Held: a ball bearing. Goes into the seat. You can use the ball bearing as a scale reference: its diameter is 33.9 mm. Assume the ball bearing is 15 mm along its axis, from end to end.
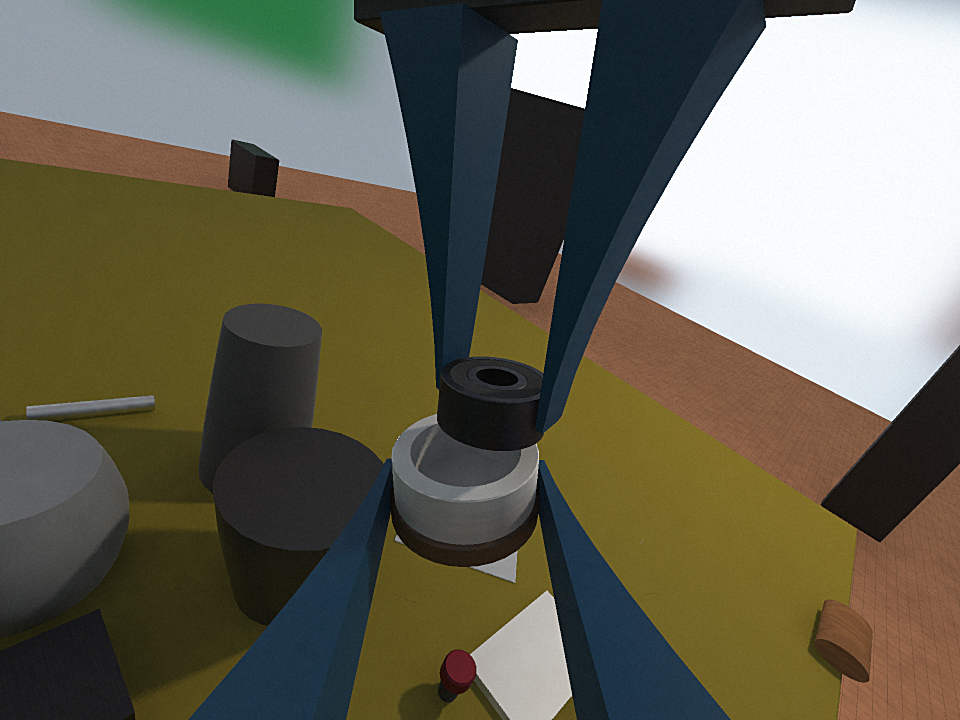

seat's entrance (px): [465, 449]
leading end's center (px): [490, 420]
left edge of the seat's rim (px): [410, 447]
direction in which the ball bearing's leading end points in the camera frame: [-0.12, 0.93, 0.36]
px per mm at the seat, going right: 3.2
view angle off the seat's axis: 53°
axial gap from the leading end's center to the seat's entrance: 8.3 mm
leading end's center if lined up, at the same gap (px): [466, 426]
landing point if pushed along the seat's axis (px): [489, 442]

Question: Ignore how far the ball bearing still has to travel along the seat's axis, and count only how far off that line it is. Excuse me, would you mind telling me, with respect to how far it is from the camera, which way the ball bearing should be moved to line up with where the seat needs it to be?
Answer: Nearer the camera

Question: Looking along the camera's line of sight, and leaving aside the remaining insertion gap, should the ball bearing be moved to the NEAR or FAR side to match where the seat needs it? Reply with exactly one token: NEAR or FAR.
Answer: NEAR

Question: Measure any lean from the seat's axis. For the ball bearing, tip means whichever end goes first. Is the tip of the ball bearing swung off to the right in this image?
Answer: No.

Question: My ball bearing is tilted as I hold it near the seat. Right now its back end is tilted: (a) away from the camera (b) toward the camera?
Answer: a

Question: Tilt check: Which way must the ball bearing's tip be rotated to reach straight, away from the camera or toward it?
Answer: The tip must be rotated 5° away from the camera.
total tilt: 7°
